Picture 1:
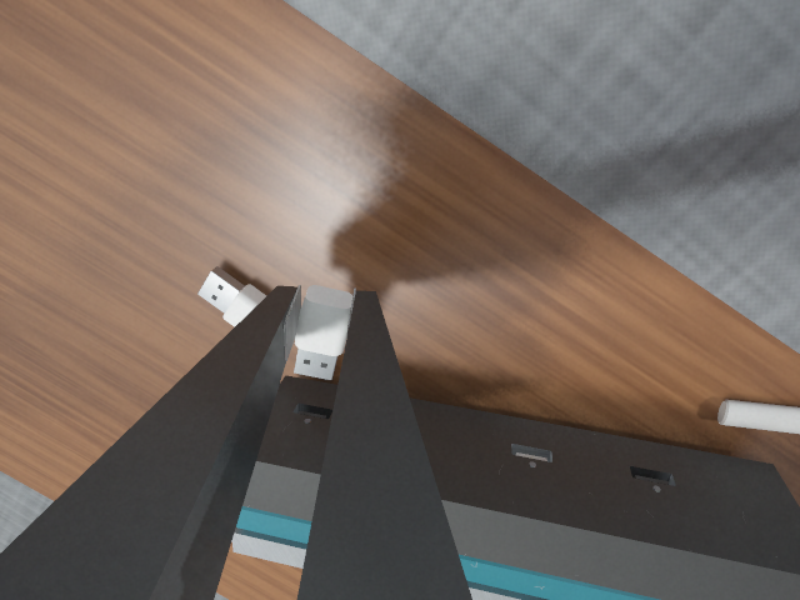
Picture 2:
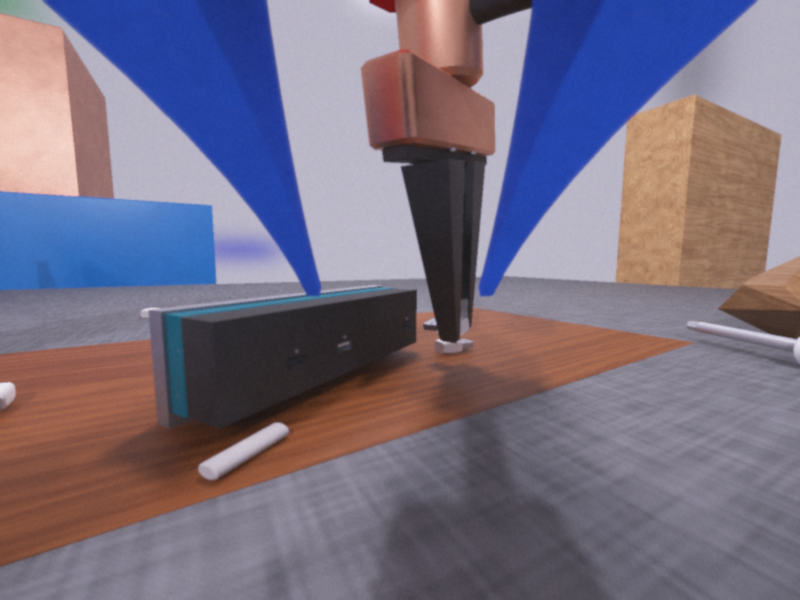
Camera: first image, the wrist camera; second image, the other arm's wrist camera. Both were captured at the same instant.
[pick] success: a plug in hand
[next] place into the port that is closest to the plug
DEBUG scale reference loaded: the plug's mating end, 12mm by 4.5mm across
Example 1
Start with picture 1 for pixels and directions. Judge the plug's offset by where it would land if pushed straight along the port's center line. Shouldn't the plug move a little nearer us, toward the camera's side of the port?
No

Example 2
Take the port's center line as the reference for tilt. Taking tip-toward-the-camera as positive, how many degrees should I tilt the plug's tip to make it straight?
7.4 degrees

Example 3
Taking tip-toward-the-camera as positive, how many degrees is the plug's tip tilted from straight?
-7.4 degrees

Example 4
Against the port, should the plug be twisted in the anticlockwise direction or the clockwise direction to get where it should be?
clockwise

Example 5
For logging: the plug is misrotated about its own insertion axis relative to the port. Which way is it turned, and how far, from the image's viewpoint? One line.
counterclockwise 11.4 degrees

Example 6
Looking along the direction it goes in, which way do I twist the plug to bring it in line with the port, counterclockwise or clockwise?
Twist it 11.4° clockwise.

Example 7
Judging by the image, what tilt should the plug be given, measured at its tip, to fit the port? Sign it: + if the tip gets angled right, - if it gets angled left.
9.3°
